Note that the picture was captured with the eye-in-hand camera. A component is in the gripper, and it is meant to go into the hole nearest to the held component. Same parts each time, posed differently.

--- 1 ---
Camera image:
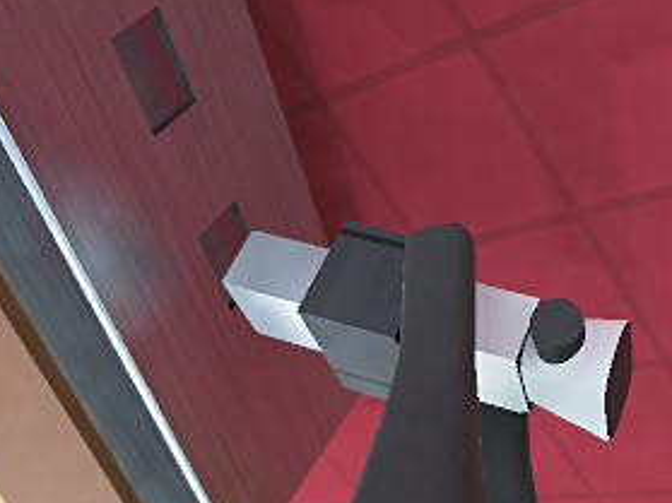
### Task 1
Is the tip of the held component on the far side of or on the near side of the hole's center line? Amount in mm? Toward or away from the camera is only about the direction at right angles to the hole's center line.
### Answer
9 mm to the near side
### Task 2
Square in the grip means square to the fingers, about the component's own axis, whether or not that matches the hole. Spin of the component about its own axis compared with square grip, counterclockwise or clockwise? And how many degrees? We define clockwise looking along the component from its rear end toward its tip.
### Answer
0°
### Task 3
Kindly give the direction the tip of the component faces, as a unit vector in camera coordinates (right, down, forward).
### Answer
[-0.93, -0.22, 0.29]
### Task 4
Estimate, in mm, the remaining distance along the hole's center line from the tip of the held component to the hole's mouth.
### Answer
11 mm

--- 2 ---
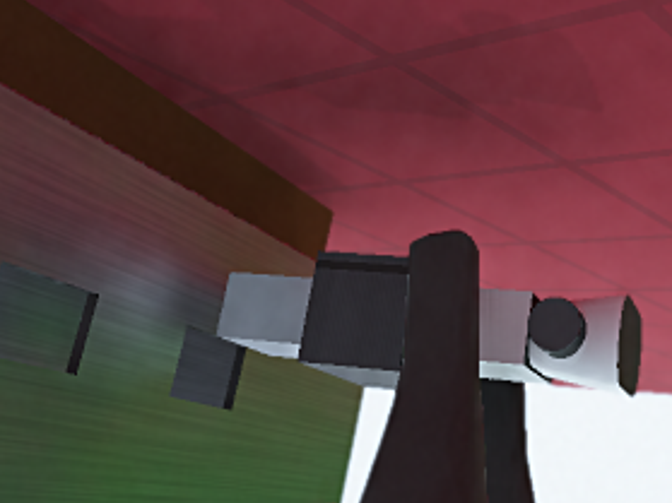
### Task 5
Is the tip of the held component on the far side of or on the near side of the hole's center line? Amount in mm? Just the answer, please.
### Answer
1 mm to the far side
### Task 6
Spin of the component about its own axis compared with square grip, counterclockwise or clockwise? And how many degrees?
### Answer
18° counterclockwise
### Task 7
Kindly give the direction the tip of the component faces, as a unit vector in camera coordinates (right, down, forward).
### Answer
[-0.96, -0.05, 0.27]
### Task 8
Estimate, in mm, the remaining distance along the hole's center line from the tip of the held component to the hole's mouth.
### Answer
4 mm

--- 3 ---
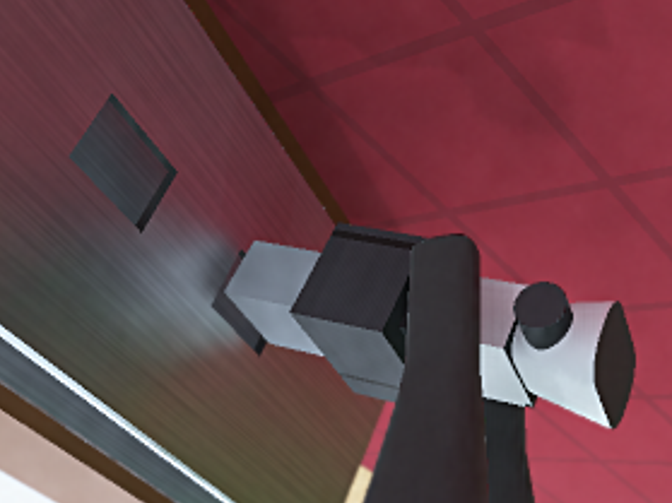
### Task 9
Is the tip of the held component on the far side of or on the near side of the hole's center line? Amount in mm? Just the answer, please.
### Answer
1 mm to the near side
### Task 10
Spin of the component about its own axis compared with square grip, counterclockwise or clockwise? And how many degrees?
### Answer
0°
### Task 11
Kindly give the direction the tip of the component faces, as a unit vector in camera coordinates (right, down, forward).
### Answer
[-0.91, -0.14, 0.38]
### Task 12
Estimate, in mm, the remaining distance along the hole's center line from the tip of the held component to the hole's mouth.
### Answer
2 mm
